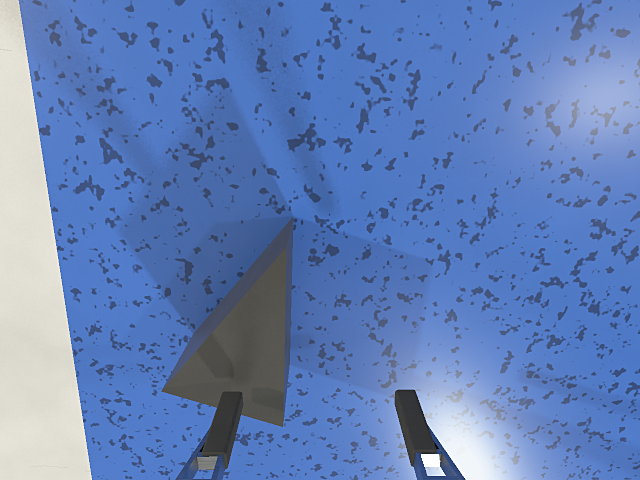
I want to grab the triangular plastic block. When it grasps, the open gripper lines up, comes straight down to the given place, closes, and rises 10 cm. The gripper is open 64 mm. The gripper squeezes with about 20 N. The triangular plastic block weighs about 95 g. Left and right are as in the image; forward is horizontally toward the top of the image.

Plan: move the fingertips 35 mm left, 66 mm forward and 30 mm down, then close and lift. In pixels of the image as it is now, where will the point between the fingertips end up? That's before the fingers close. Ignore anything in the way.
[238, 226]

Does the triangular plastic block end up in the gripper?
Yes.
